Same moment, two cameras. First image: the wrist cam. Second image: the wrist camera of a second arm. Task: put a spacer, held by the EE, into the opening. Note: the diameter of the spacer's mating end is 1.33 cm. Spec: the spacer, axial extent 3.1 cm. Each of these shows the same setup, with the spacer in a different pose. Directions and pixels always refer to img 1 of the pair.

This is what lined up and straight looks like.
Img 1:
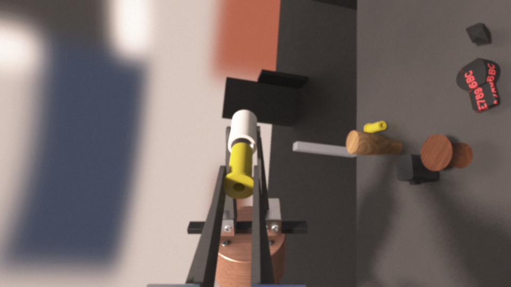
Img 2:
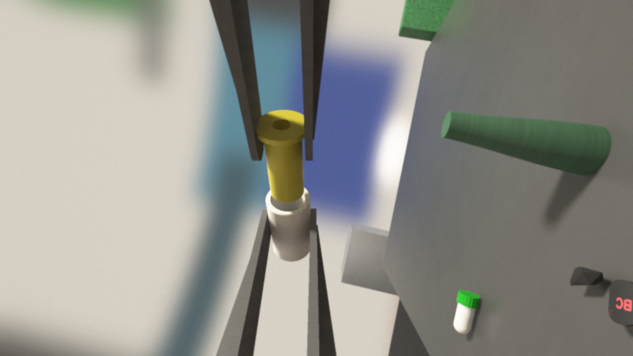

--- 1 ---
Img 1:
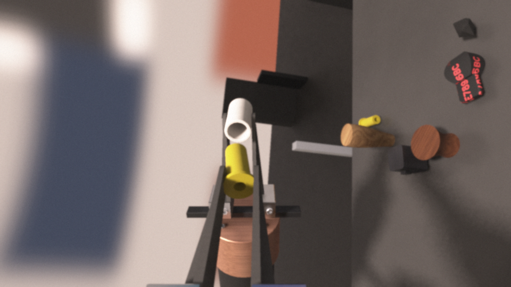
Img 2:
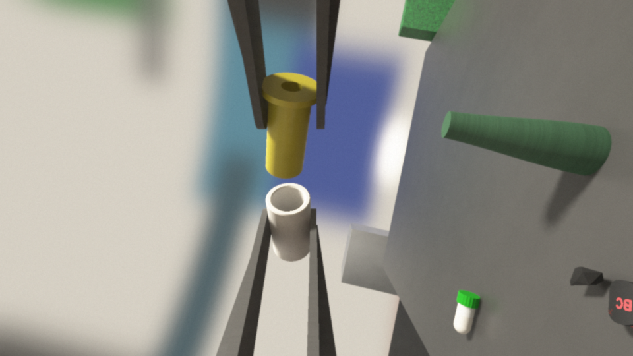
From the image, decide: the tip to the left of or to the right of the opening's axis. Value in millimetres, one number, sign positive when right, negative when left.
0.4
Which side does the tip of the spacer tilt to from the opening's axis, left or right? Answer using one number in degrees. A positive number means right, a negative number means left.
-7
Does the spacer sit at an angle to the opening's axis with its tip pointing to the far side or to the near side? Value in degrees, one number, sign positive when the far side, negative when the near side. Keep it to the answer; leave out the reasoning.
2
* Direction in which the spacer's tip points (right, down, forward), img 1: [-0.12, -0.55, 0.83]

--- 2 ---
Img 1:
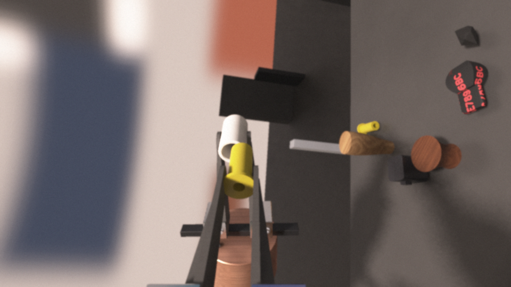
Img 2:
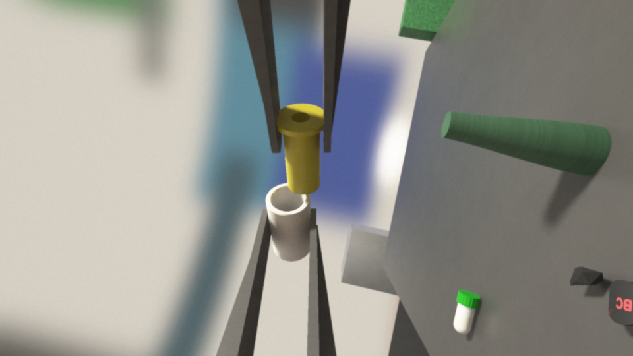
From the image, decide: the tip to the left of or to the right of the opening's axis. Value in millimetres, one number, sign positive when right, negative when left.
5.9
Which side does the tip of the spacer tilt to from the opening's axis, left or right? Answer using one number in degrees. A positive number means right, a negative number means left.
1
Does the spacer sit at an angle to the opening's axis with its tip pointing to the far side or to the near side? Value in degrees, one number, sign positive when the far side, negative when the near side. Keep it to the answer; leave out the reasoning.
1
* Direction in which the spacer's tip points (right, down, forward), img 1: [0.01, -0.57, 0.82]

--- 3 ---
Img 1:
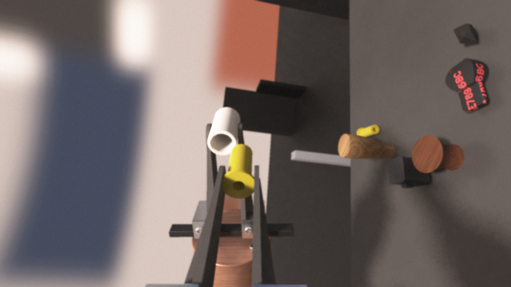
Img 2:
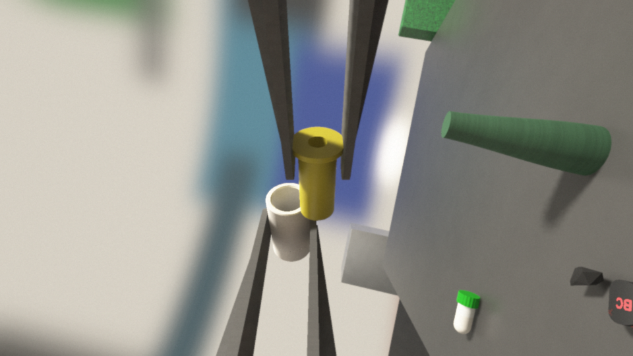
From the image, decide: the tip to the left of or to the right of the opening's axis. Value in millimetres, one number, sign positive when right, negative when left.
12.9
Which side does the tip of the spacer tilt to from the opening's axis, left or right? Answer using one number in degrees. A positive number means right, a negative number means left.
0
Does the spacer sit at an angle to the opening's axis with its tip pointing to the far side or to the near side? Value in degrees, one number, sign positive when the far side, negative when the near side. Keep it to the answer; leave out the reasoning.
2
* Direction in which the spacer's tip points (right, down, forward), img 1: [0.01, -0.51, 0.86]

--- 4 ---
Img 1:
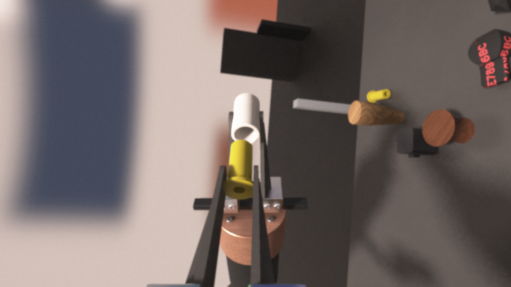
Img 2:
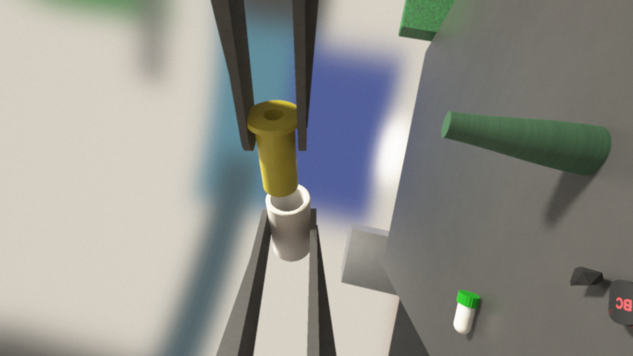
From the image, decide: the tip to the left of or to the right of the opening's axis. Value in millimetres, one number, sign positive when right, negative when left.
-2.0
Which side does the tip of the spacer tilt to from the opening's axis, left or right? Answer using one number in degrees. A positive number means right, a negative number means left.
0
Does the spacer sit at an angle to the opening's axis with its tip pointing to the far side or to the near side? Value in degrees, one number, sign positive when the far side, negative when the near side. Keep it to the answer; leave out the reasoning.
0
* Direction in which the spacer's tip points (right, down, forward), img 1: [0.01, -0.71, 0.71]
